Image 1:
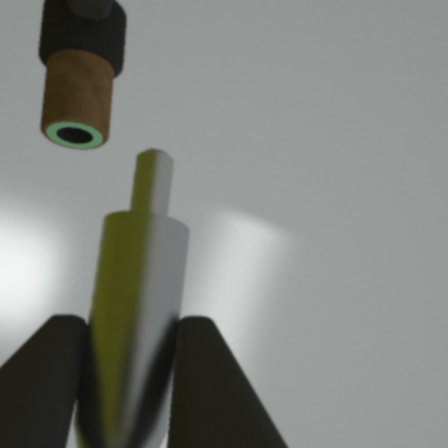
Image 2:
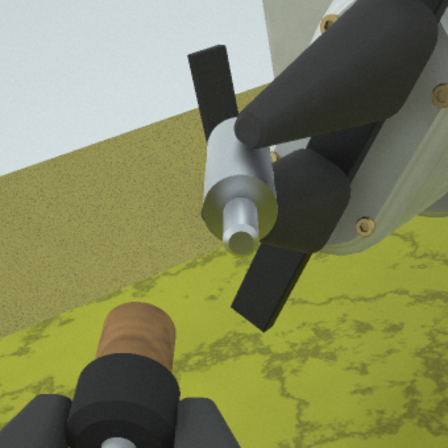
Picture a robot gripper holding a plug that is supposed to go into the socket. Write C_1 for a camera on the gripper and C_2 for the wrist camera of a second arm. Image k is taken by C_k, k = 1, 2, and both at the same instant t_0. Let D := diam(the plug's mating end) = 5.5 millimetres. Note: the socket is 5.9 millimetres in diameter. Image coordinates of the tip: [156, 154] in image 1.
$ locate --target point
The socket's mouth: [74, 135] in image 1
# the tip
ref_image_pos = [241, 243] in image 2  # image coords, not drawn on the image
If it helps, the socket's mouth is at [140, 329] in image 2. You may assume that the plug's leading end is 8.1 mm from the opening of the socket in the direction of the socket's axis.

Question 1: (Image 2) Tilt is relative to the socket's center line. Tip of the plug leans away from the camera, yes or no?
No
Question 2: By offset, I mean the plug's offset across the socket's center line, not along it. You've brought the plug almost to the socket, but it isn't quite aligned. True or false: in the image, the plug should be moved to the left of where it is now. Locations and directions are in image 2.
True
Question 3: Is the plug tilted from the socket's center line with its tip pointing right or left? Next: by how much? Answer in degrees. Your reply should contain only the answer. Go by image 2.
0°
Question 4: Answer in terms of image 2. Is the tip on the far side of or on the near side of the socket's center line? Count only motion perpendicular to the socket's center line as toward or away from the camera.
near side
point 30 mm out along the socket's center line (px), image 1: [58, 315]
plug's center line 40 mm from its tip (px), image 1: [119, 437]
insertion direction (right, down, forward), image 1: [0.04, -0.98, 0.21]
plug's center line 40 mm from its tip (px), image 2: [238, 147]
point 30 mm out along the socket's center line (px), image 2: [157, 228]
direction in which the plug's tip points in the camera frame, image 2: [-0.01, 0.63, -0.77]
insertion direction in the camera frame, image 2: [-0.02, 0.68, -0.73]
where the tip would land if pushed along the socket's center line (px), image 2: [241, 273]
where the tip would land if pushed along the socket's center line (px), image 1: [159, 103]
